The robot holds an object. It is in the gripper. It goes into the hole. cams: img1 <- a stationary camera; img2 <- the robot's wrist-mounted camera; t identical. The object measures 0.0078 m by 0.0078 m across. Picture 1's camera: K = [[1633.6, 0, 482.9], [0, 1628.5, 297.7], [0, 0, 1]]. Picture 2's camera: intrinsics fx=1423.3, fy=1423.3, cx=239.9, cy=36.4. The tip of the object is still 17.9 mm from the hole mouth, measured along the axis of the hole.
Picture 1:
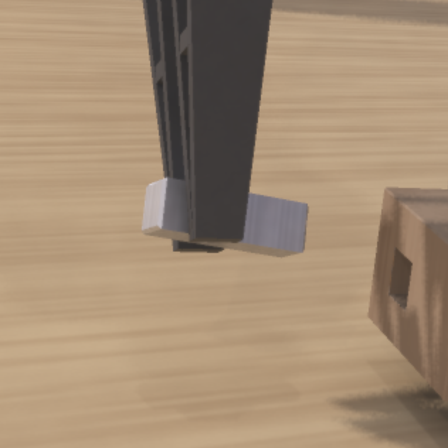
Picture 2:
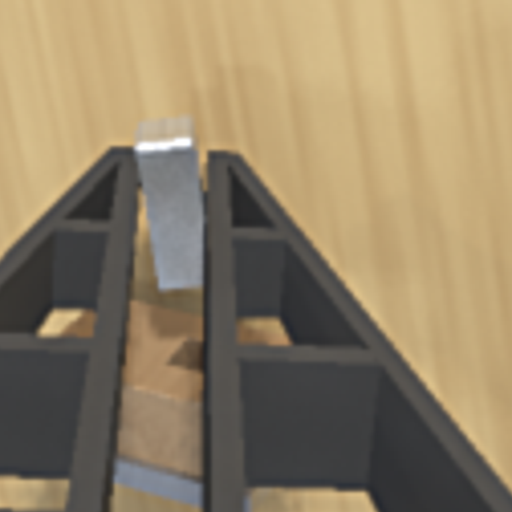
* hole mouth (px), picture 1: (400,279)
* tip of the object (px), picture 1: (297,231)
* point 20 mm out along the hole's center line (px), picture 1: (281,278)
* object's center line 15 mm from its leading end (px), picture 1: (208,215)
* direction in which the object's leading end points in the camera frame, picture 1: [0.85, 0.14, 0.51]
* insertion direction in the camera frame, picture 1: [0.91, 0.00, 0.41]
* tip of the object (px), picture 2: (187,274)
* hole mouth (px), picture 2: (200,356)
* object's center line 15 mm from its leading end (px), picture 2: (173,186)
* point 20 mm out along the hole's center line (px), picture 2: (200,238)
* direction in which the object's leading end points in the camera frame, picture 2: [0.12, 0.89, 0.43]
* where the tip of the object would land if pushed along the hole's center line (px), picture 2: (187,381)
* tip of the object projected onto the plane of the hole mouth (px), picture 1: (403,233)
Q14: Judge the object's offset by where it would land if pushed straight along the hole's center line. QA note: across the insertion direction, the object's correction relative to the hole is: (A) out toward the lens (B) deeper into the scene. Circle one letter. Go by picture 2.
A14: B
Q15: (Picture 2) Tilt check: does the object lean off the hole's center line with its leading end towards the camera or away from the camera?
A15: away
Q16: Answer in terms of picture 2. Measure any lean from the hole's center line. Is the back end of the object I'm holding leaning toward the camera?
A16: Yes.
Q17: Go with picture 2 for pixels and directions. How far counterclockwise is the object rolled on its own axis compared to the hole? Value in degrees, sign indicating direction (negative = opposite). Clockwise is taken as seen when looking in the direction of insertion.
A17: 25.1
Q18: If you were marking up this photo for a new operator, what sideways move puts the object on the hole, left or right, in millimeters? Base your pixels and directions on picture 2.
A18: Right, 1.9 mm
